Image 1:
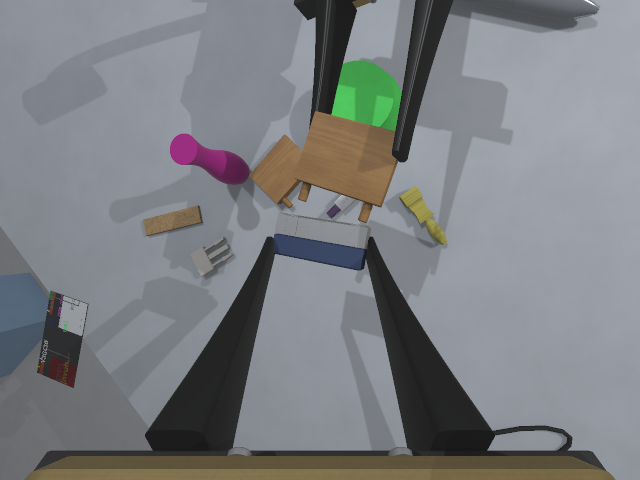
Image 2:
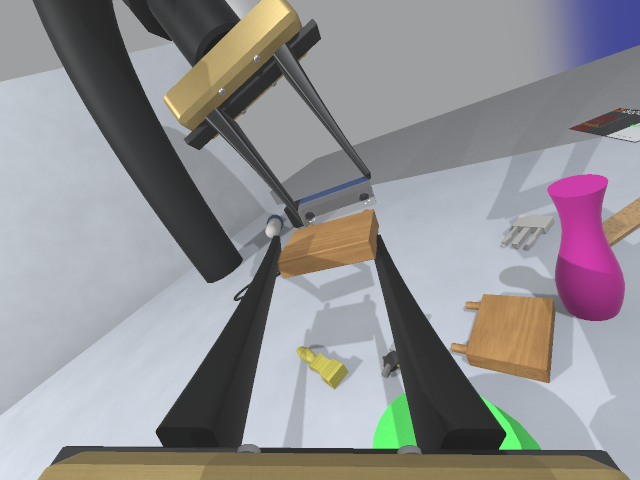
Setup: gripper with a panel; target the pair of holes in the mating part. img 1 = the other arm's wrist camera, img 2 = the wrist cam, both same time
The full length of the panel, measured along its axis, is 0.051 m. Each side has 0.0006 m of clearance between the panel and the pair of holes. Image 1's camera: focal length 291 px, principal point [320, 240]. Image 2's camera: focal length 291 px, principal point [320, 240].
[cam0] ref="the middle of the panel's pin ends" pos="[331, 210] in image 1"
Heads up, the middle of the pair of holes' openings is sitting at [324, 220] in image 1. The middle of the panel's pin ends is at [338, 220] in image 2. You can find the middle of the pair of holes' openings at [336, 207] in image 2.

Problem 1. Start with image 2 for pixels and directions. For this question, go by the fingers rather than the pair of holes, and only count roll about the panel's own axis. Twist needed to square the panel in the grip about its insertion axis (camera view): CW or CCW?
CW
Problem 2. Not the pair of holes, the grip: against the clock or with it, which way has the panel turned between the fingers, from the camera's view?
against
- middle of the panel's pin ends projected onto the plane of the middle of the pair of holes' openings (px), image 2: [338, 216]
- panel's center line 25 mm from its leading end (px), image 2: [331, 237]
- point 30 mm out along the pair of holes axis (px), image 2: [338, 228]
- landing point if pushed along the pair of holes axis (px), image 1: [329, 221]
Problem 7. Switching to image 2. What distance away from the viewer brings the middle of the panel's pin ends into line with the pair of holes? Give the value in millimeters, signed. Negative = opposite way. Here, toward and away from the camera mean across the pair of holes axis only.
-6.4
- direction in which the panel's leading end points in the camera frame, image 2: [0.22, -0.47, 0.86]
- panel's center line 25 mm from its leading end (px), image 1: [345, 169]
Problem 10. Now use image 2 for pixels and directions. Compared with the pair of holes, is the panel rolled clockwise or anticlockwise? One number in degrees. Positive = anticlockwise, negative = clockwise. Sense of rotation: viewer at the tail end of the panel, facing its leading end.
1.0
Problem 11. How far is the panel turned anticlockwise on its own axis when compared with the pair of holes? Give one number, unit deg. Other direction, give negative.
1.0
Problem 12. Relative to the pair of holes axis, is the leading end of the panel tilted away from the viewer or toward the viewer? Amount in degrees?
2.2° away
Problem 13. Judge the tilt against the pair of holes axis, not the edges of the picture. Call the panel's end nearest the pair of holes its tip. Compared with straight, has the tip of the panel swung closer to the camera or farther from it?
farther
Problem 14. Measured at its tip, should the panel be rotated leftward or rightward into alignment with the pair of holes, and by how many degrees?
Leftward, 11.4°
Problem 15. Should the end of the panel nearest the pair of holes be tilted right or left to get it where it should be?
left
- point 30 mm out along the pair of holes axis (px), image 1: [333, 168]
